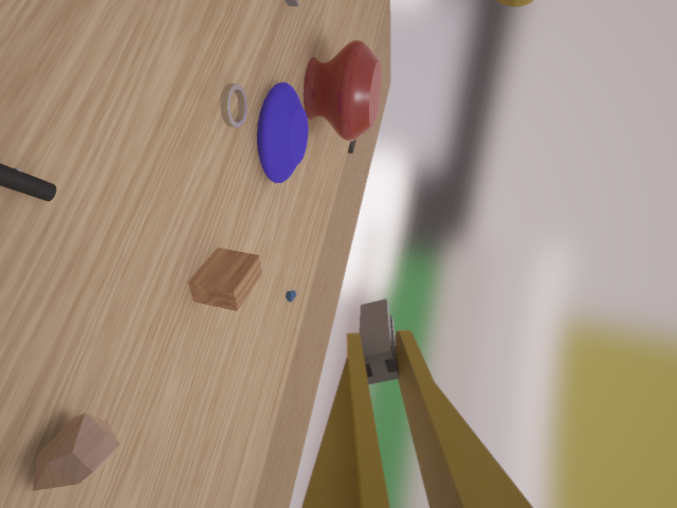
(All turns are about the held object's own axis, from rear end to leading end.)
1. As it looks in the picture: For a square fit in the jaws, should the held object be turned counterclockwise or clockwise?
Clockwise
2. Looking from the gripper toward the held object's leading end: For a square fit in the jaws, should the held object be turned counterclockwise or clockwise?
Clockwise
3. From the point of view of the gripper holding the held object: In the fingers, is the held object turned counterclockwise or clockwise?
Counterclockwise
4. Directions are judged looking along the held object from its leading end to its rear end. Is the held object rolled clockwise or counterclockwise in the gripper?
Clockwise
